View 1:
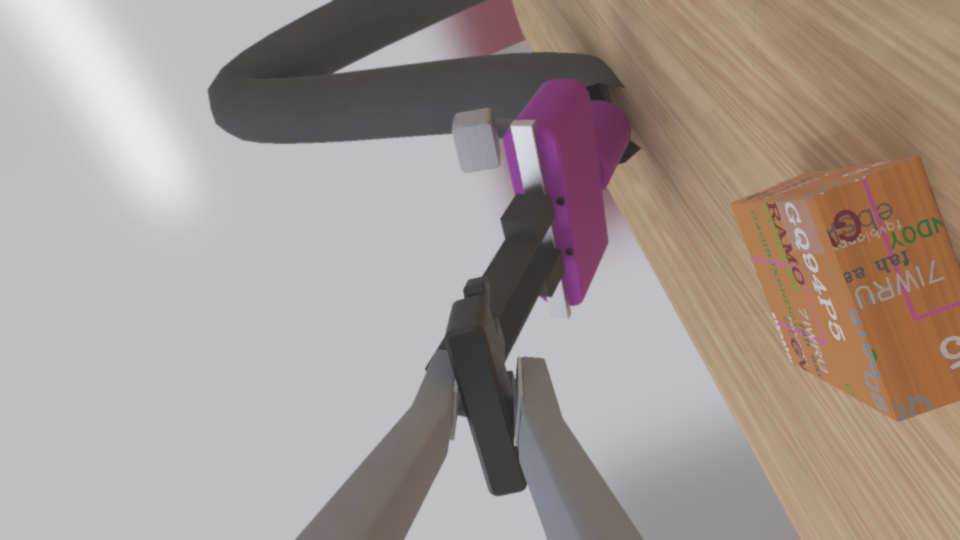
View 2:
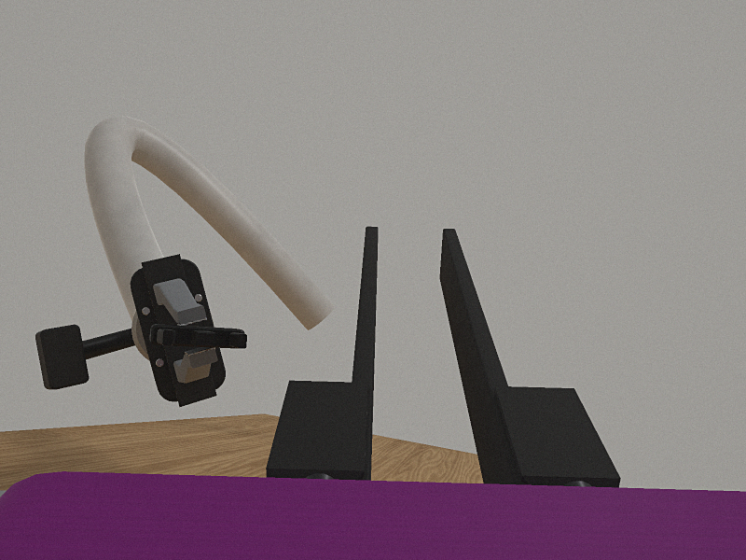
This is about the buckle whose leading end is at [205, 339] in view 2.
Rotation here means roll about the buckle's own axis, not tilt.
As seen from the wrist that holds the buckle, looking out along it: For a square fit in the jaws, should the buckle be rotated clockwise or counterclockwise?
Clockwise
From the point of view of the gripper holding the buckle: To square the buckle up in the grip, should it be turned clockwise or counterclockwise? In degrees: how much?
Clockwise, 19°
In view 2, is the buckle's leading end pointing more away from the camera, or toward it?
Toward
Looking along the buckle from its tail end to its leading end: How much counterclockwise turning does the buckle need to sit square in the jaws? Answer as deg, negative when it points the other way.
-19
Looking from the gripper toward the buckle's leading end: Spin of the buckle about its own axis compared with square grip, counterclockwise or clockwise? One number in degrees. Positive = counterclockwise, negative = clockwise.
19
